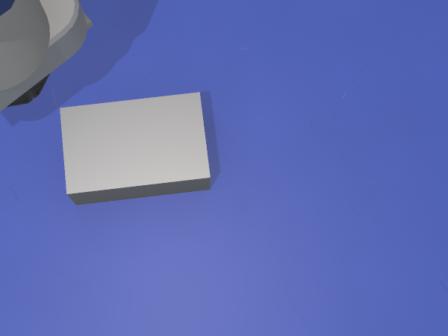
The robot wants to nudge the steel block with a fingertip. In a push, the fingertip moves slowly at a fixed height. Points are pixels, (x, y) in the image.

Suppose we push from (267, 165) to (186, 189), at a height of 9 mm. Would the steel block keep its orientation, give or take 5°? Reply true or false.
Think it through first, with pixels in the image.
In the image, it goes mostly left.
The center of mass is at (136, 149).
The push's line passes below the center of mass.
Pushing left, below the center of mass, turns it clockwise.
Answer: false
